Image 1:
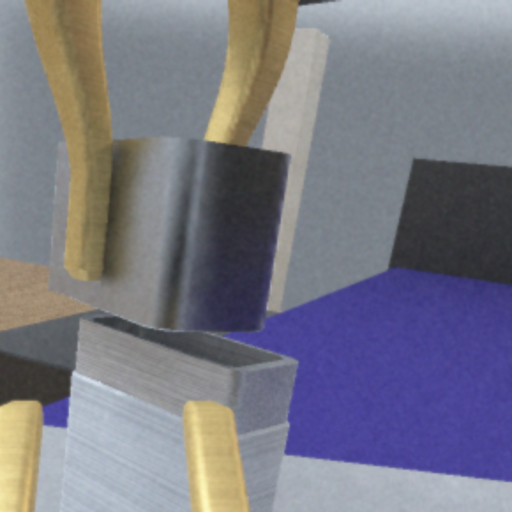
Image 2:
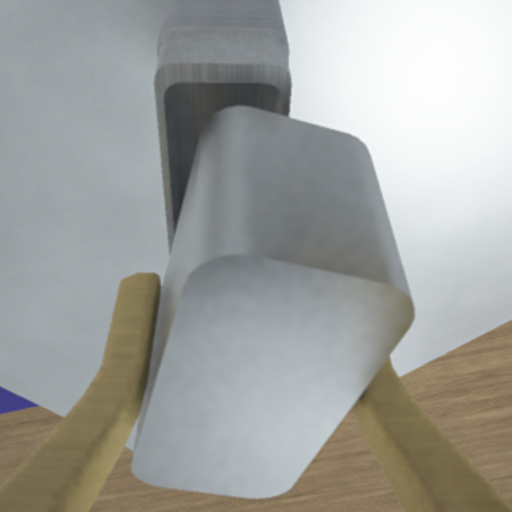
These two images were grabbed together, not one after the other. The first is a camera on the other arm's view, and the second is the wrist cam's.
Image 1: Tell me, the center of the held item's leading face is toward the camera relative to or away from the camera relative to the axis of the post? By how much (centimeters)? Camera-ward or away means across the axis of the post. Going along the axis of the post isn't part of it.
Away, 0.18 cm
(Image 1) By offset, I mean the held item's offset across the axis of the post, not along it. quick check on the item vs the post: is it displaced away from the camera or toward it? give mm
away from the camera, 1.8 mm
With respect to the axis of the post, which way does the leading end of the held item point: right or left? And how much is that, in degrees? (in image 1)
Right, 0.6°
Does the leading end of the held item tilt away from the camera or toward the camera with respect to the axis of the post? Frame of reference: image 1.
Toward
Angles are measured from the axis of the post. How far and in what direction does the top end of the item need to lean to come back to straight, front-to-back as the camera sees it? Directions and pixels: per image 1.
2.6° toward the camera
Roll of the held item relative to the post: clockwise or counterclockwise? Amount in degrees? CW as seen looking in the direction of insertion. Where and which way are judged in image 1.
Clockwise, 14.5°
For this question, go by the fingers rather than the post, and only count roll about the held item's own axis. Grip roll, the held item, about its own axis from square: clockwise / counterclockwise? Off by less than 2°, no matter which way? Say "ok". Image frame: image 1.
Clockwise
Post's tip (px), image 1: (182, 337)
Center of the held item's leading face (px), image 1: (145, 307)
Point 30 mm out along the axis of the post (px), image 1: (204, 176)
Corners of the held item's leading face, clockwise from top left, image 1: (39, 286), (137, 290), (276, 332), (157, 332)
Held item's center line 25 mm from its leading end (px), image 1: (160, 173)
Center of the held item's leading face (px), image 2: (248, 253)
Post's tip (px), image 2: (223, 200)
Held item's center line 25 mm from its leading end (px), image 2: (249, 379)
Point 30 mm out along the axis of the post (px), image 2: (223, 340)
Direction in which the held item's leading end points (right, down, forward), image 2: [0.00, -0.71, 0.70]
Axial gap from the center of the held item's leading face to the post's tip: 0.47 cm
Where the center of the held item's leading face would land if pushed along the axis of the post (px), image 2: (248, 235)
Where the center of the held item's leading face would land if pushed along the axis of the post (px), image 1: (142, 330)
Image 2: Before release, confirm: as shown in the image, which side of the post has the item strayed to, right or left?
Right
